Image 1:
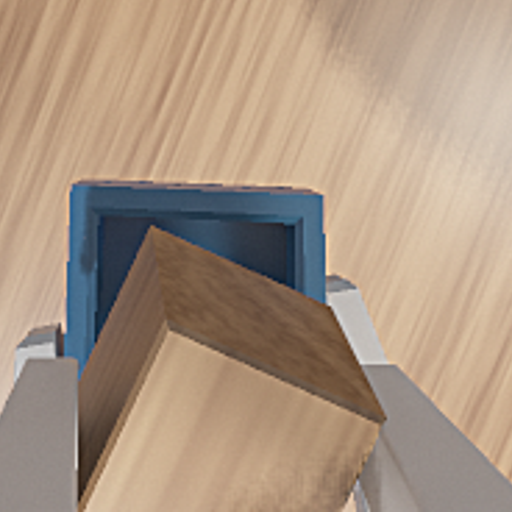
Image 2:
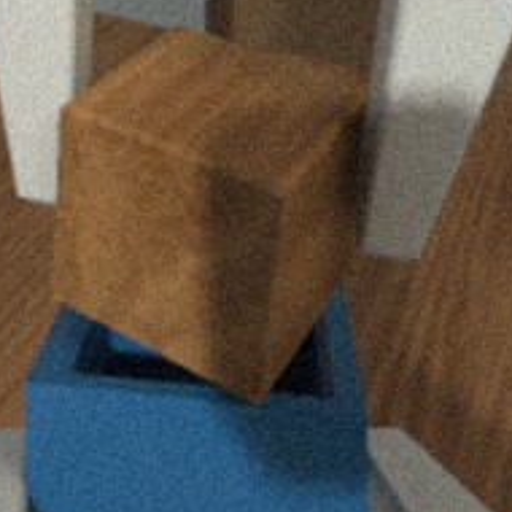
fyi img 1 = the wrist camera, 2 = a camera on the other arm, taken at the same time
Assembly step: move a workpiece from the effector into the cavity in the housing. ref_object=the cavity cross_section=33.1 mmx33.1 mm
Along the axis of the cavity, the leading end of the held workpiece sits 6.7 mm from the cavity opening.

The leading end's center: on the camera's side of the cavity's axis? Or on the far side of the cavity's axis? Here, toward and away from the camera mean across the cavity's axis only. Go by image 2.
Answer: camera's side

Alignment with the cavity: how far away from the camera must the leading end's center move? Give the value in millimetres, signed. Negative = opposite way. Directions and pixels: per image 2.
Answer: 2.8

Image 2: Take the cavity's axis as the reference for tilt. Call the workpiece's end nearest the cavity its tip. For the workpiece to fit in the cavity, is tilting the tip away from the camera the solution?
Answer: No

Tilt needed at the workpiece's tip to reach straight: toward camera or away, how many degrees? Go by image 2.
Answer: Toward, 18°

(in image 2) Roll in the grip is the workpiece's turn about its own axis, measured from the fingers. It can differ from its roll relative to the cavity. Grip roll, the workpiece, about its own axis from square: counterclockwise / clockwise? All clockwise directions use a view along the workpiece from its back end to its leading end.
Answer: clockwise

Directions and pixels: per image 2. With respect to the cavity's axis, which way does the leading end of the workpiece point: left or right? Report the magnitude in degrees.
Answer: left, 4°

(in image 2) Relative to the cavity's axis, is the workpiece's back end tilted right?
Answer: yes

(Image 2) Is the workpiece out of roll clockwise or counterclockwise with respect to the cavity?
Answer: clockwise

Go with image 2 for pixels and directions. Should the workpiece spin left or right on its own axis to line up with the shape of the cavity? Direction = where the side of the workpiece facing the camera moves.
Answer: right

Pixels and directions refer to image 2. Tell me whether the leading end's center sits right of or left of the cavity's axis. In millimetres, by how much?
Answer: right, 0.5 mm
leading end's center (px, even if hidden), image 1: (199, 353)
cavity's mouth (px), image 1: (194, 326)
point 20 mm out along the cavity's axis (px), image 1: (196, 350)
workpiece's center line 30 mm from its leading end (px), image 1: (224, 473)
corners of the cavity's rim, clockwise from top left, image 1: (97, 215), (295, 224), (298, 445), (90, 432)
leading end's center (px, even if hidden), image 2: (203, 288)
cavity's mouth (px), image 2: (200, 325)
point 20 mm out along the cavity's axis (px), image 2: (200, 189)
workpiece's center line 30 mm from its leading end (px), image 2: (220, 104)
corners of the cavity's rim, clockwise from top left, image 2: (106, 273), (312, 290), (323, 393), (67, 367)
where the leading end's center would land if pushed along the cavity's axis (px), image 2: (203, 334)
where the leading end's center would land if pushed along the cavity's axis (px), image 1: (198, 345)
